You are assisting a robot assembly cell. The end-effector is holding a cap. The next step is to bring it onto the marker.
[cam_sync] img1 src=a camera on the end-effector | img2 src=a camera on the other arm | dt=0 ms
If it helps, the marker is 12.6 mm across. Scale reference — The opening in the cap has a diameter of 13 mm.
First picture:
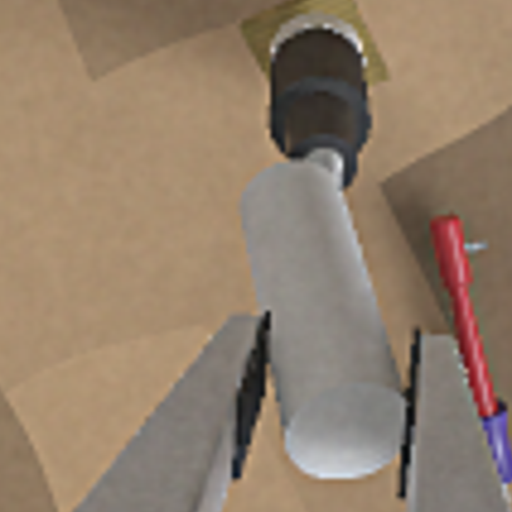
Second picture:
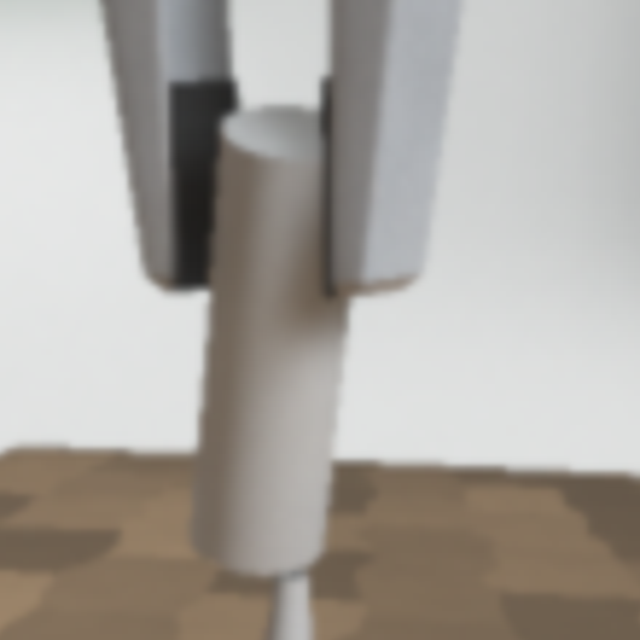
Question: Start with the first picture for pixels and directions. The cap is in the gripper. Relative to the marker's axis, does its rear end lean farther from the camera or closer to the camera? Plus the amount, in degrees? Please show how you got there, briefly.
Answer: If it were straight, the cap would be seen about 27° from end-on
It's seen about 35° from end-on
Its rear end leans 35 - 27 = 8° farther from the camera, so its leading end points closer to the camera
Final answer: Farther, 8°
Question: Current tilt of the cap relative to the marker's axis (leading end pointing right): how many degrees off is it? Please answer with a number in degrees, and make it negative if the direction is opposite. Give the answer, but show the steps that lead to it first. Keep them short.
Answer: Leading end at [291, 202]
30 mm back along its center line: [323, 328]
If it were straight, that would be at [291, 306]
The difference has a component of 30.5 px right
At about 7.6 px/mm, that's 30.5 / 7.6 = 4.0 mm
Its rear end leans asin(4.0 / 30) = 8° that way, so its leading end points left
Final answer: -8
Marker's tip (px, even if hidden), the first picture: [324, 196]
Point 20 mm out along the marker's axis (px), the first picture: [328, 260]
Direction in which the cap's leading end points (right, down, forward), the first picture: [-0.24, -0.50, 0.83]
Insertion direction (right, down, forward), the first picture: [-0.11, -0.39, 0.92]
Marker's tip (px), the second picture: [290, 574]
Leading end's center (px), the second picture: [255, 542]
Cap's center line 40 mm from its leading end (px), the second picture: [287, 220]
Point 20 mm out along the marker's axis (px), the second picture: [297, 408]
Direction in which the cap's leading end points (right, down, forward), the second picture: [-0.05, 0.81, 0.59]
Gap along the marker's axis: 2.8 mm
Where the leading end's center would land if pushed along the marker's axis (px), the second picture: [254, 564]
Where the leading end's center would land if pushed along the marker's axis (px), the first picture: [290, 194]
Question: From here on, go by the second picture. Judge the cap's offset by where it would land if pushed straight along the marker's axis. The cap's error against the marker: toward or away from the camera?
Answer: Away
